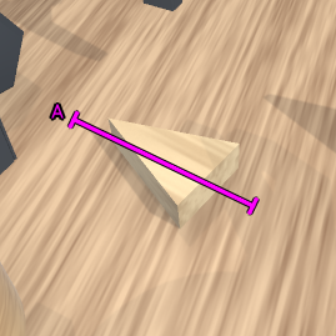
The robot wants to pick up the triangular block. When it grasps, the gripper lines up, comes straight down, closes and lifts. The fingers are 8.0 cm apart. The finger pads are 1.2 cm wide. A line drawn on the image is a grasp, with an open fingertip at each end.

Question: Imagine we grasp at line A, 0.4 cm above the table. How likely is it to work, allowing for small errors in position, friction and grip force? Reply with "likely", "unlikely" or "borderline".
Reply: likely
